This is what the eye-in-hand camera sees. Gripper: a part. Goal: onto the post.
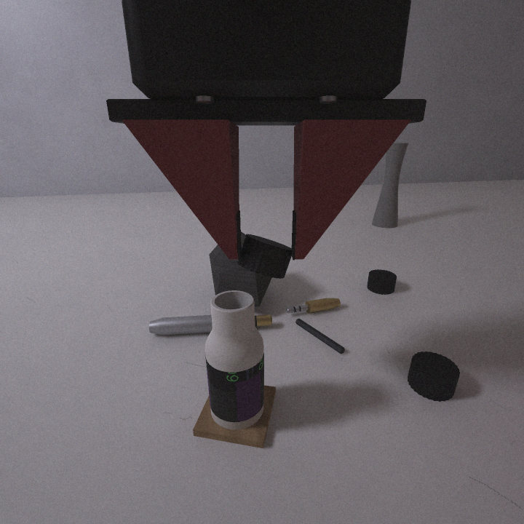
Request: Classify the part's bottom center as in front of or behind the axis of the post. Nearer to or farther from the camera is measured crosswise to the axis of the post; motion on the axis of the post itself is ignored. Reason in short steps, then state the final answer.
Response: Bottom at (260, 269), post at (232, 300)
Gap along the axis ≈ 4.6 mm
Pushed straight on, it lands at (260, 280)
Its miss has a component of 19.0 px away from the viewer
Scale that way ≈ 1.25 px/mm
Offset = 19.0 / 1.25 = 15.2 mm
Answer: Behind
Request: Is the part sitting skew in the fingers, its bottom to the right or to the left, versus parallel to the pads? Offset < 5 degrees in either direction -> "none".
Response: Left
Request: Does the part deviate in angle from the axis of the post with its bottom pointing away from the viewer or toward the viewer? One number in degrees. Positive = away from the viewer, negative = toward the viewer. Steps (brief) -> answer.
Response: Bottom at (260, 269)
10 mm back along its center line: (268, 245)
If it were straight, that would be at (260, 245)
The difference has a component of 1.7 px away from the viewer
At about 0.89 px/mm, that's 1.7 / 0.89 = 1.9 mm
Its rear end leans asin(1.9 / 10) = 11° that way, so its bottom points toward the viewer
Answer: -11
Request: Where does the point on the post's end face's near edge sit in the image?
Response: (231, 311)
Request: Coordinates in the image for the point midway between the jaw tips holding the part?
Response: (266, 257)
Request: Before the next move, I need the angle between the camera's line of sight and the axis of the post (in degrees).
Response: 61
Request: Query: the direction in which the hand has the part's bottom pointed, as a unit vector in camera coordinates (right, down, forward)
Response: [-0.31, 0.94, 0.16]
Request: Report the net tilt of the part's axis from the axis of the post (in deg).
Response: 22
